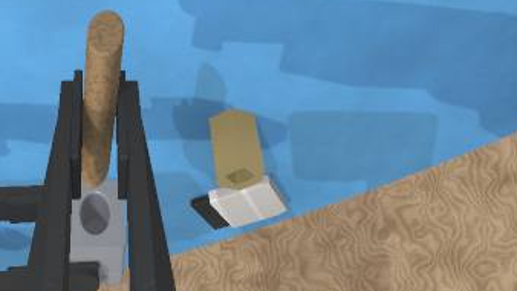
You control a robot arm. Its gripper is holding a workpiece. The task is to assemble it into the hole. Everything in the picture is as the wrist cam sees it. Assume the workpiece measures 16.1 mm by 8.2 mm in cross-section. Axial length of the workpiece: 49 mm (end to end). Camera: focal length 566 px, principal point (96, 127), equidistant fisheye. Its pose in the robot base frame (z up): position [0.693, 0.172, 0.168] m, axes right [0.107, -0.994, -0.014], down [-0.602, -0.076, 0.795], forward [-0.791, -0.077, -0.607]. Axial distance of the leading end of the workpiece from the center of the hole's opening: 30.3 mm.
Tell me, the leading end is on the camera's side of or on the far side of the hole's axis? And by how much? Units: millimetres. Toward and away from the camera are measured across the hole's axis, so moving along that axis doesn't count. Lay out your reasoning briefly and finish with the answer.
Leading end at (94, 165), hole at (95, 212)
Gap along the axis ≈ 30.3 mm
Pushed straight in, it lands at (95, 228)
Its miss has a component of 15.7 px towards the camera
Scale that way ≈ 2.46 px/mm
Offset = 15.7 / 2.46 = 6.4 mm
So: camera's side, 6.4 mm

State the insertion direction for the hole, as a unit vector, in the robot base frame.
[-0.98, -0.11, 0.15]

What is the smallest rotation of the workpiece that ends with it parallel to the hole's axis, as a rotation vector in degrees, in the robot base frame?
[0, 5, 3]

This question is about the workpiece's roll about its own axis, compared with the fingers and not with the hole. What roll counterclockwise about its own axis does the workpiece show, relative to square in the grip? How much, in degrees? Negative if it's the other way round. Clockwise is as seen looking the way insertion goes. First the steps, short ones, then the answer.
Across its leading end, its midline runs from (82, 163) to (107, 167)
Square in the fingers, that would run from (81, 165) to (107, 165)
So it's rolled about 7° clockwise
So: -7

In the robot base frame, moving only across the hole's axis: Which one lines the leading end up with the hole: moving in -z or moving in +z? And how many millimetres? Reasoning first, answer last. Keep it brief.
Move right ≈ 0.0 mm, along [0.11, -0.99, -0.02]
Move away from the camera ≈ 6.4 mm, along [-0.15, 0.00, -0.99]
z: 0.0 × -0.02 + 6.4 × -0.99 = -6.3 mm
So: -z, 6.3 mm

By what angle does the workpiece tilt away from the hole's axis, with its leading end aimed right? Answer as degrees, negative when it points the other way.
-3

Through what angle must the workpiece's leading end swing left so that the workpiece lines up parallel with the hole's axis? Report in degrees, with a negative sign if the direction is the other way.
-3

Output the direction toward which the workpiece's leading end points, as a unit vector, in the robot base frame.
[-1.00, -0.06, 0.07]

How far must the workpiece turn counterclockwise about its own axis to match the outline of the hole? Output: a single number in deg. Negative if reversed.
+6

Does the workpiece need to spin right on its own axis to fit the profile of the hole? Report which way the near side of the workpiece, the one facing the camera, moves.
yes

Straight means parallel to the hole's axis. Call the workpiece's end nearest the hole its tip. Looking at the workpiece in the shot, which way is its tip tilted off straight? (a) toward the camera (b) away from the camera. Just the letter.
b

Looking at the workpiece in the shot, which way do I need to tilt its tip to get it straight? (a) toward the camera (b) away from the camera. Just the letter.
a
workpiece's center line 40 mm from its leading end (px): (103, 59)
